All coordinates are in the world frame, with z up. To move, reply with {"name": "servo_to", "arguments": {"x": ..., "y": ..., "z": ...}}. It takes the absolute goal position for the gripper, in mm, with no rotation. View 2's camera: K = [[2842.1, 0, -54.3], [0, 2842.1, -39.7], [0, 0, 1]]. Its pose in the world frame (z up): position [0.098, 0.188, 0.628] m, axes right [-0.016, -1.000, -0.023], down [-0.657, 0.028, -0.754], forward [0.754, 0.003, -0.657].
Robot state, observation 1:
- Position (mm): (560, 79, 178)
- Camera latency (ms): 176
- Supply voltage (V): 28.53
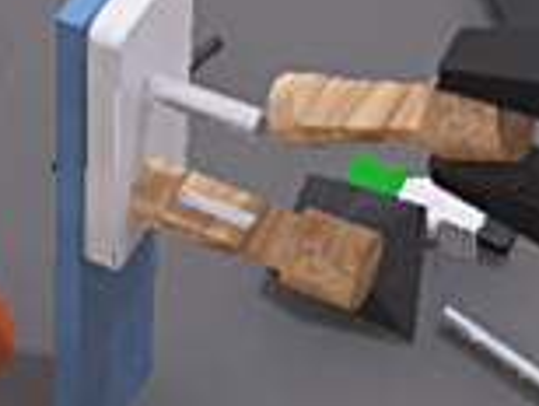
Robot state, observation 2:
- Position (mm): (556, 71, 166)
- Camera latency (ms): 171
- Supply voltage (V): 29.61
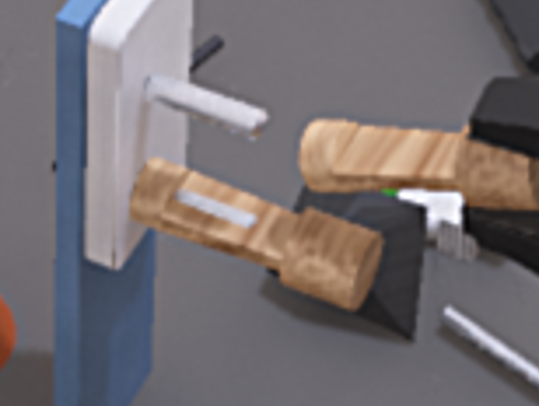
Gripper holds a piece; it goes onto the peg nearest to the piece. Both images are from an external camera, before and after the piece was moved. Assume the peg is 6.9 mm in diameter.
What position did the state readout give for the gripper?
(556, 71, 166)
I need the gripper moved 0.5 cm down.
{"name": "servo_to", "arguments": {"x": 556, "y": 71, "z": 161}}
